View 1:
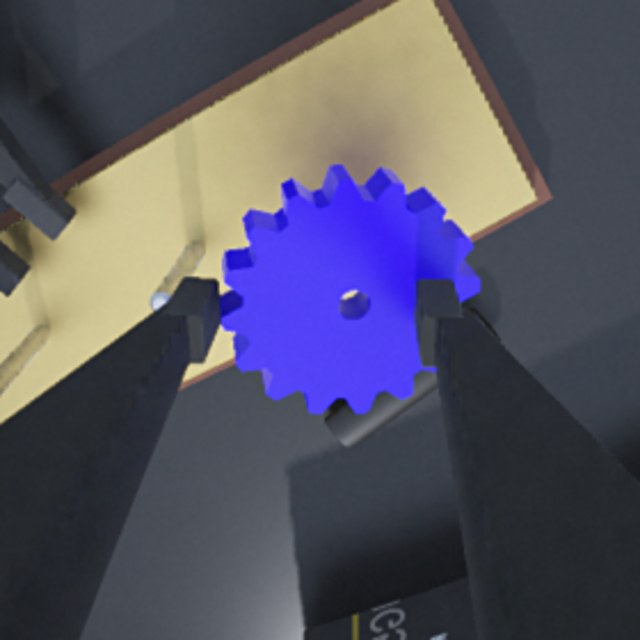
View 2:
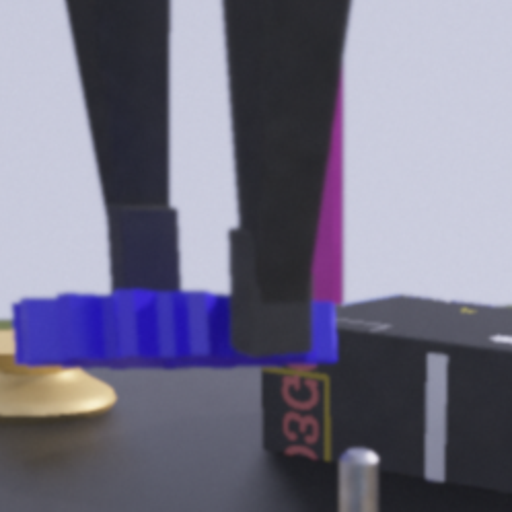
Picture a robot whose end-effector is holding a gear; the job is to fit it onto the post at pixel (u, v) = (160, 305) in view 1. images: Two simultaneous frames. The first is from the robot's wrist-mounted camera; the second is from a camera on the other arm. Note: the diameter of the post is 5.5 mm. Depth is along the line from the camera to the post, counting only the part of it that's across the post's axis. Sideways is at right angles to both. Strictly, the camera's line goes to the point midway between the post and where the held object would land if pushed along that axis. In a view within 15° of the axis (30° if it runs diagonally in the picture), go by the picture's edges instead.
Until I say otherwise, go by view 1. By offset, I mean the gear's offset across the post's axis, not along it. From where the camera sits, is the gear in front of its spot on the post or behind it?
in front
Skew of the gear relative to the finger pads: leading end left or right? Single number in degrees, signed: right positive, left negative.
-13
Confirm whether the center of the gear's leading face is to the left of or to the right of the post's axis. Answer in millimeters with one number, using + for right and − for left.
+34
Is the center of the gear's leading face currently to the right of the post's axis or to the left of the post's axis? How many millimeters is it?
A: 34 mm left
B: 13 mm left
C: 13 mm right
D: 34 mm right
D
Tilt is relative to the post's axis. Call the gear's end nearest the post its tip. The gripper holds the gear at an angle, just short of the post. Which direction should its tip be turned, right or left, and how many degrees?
Right, 14 degrees
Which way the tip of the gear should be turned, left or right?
It should be turned to the right.
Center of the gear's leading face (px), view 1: [344, 284]
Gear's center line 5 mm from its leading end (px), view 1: [349, 295]
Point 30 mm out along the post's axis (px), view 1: [120, 368]
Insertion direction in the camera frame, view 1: [0.00, -0.18, 0.98]
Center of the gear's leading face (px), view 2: [184, 363]
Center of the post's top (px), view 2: [358, 452]
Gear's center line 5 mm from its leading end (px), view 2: [182, 332]
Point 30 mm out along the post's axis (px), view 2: [359, 246]
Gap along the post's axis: 7 mm
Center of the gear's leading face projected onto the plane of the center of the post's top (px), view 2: [186, 404]
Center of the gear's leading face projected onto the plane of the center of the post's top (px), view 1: [345, 271]
